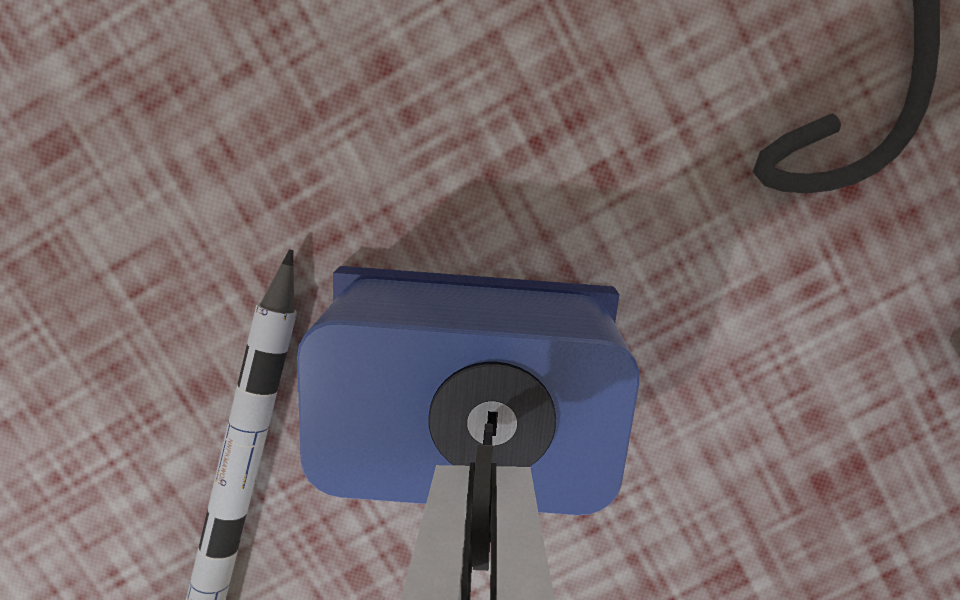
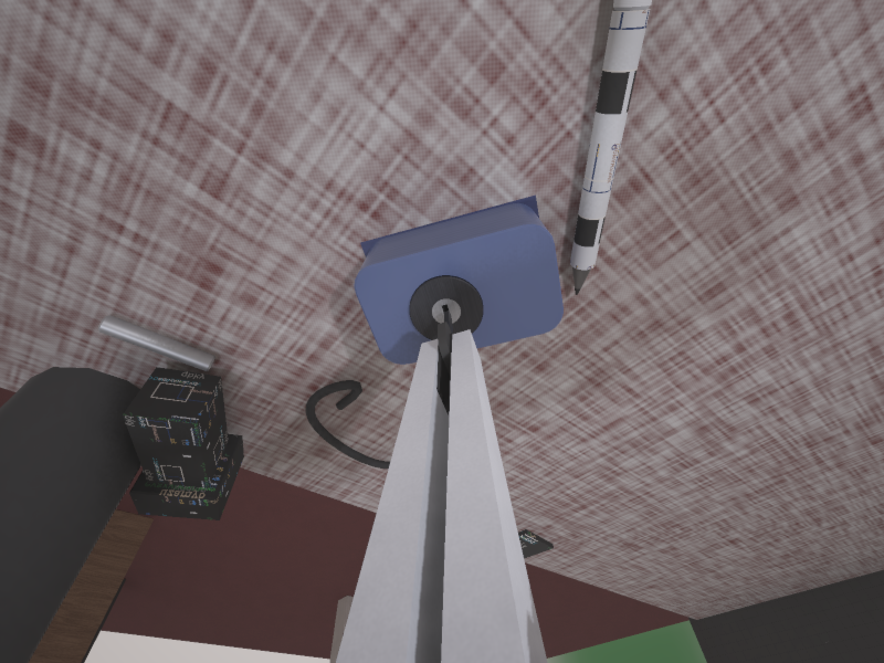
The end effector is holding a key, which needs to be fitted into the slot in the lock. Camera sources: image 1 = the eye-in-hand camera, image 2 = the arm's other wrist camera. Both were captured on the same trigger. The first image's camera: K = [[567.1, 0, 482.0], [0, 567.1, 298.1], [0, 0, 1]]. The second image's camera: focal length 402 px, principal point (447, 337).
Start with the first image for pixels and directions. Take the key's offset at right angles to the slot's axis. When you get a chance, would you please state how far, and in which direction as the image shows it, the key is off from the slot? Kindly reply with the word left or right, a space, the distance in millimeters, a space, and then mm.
left 0.8 mm

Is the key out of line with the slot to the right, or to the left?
left

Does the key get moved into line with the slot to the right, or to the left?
right

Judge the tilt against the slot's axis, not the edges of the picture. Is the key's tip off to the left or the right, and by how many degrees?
The right, 1.6°

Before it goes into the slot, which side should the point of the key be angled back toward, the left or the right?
It should be angled back toward the left.
